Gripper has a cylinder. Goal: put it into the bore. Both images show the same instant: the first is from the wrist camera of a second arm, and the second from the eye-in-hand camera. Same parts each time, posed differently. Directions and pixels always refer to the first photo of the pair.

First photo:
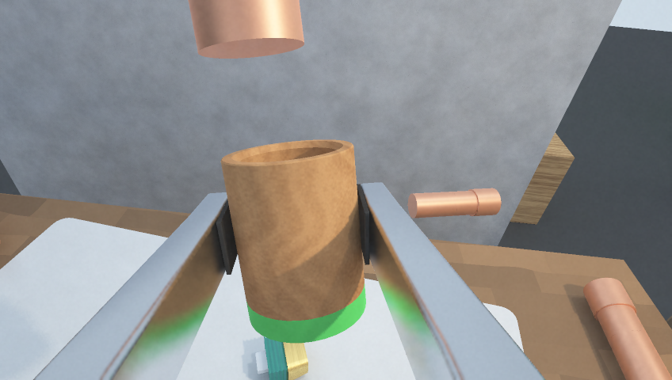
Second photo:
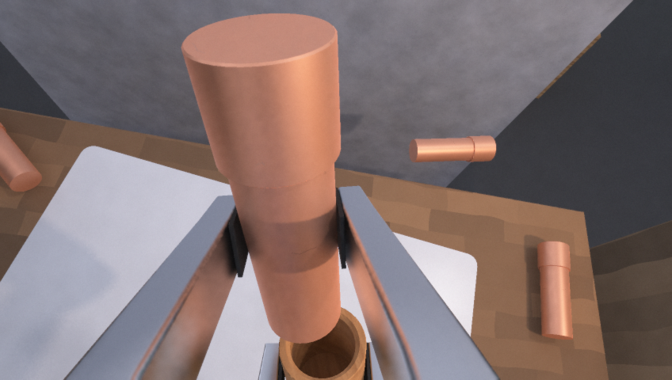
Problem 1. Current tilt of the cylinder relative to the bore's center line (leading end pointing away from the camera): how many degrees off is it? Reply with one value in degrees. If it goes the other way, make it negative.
-3

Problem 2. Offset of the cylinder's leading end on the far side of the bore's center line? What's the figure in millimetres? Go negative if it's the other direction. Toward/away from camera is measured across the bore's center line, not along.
1.5

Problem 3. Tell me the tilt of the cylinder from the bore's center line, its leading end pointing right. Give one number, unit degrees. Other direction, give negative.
1

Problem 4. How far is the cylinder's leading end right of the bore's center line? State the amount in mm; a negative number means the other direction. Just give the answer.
-6.6

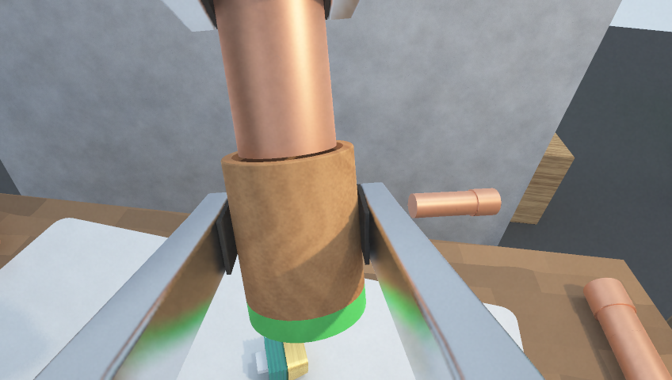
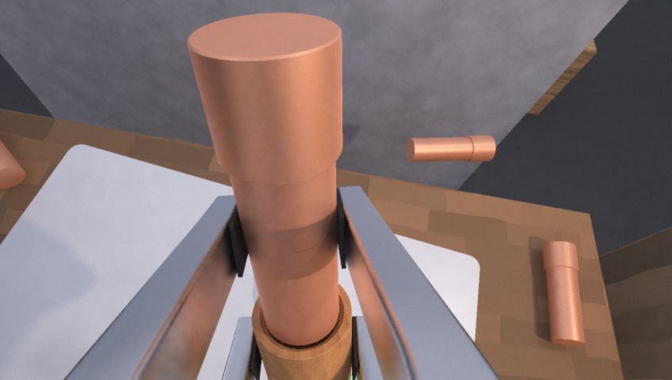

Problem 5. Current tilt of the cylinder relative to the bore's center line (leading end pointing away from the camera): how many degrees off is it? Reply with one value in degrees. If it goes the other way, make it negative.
-1

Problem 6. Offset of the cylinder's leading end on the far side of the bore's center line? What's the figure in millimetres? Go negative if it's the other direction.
0.1

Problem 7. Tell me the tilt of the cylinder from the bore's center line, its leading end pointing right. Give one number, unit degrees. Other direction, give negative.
0

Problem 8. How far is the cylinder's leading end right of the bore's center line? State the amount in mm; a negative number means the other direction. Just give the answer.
0.0

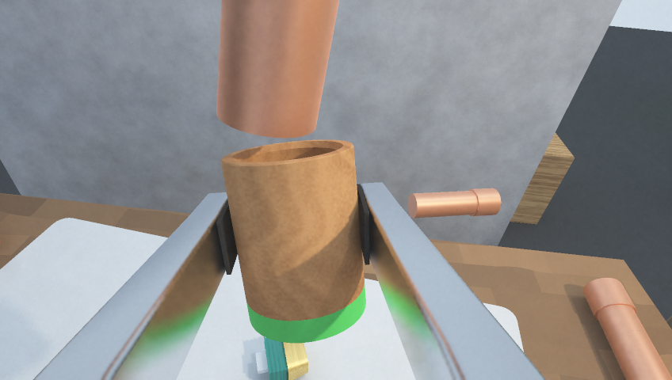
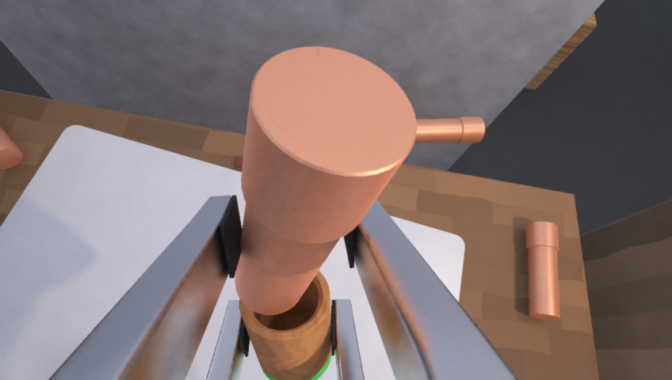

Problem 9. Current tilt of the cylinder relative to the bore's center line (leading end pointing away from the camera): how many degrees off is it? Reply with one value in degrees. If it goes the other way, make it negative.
16

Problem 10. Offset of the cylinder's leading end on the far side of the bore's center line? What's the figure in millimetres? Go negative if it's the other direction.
2.8

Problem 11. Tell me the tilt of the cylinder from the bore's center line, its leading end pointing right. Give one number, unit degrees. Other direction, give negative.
-14

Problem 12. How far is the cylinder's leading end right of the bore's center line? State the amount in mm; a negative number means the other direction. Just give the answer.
-5.1

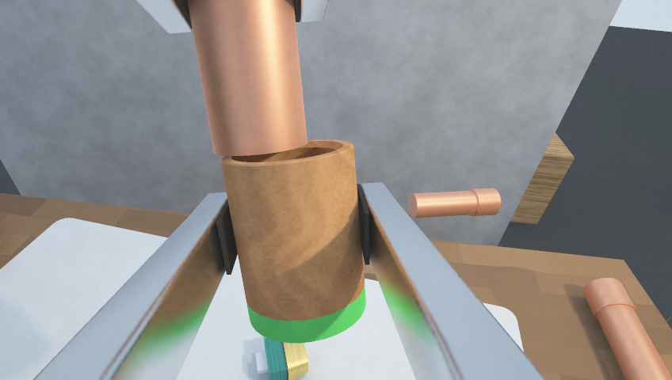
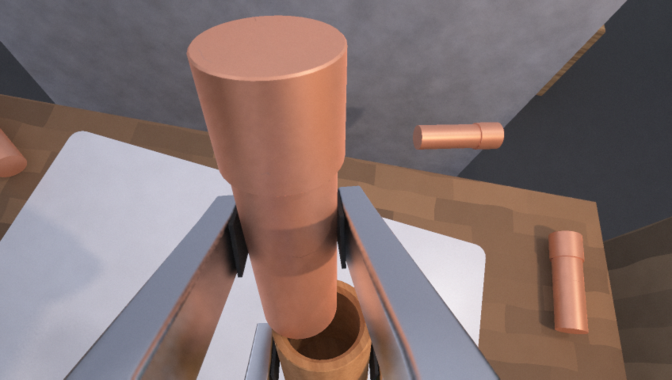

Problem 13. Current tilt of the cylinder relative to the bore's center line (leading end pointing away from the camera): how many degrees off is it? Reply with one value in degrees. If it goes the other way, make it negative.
1

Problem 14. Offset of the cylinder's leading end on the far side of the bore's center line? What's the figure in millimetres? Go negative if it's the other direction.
8.4

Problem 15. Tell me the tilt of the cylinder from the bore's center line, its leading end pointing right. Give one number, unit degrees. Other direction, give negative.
-1

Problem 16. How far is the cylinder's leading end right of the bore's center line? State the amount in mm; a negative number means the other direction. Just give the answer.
-8.5
